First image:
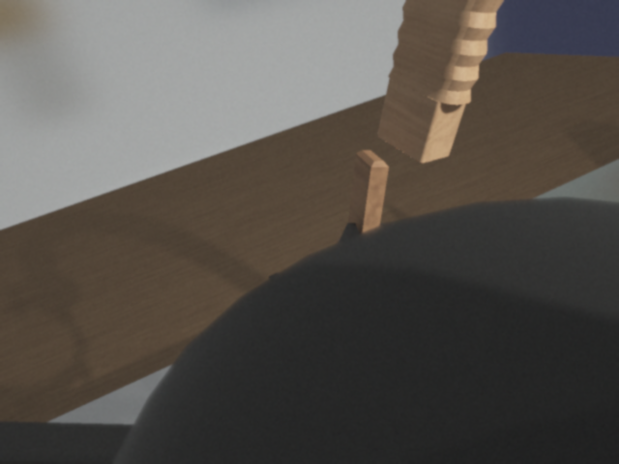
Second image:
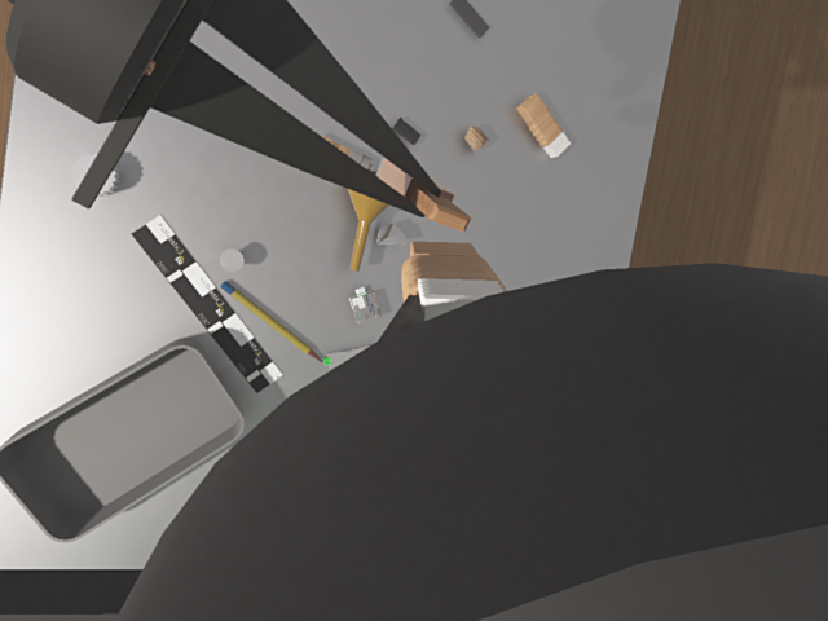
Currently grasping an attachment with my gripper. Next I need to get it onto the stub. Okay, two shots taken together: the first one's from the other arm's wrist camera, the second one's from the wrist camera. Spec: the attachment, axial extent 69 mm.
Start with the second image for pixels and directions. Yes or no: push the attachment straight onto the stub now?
No. Swing the attachment's back end 9 degrees right and 4 degrees down in the image, pivoting on its leading end. Roll it 20 degrees clockwise, as seen from its back end. Shift the attachment 0.44 cm right and 1.47 cm up in the image. Then guide it straight on.
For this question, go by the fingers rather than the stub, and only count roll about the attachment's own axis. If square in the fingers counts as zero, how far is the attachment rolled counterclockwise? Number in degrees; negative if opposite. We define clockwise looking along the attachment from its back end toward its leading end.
0
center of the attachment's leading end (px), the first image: (411, 145)
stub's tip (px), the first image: (372, 155)
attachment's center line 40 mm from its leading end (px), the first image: (444, 22)
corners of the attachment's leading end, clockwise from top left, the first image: (375, 136), (403, 130), (449, 156), (421, 164)
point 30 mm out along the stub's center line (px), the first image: (384, 62)
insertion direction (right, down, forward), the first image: [-0.06, 0.88, 0.46]
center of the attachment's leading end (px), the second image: (440, 260)
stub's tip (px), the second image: (451, 219)
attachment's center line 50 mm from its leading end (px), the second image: (456, 301)
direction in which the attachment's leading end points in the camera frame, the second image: [-0.04, -0.32, 0.95]
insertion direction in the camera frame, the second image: [-0.19, -0.37, 0.91]
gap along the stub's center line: 0.27 cm
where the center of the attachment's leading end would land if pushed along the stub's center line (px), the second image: (439, 258)
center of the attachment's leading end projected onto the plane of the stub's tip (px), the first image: (410, 153)
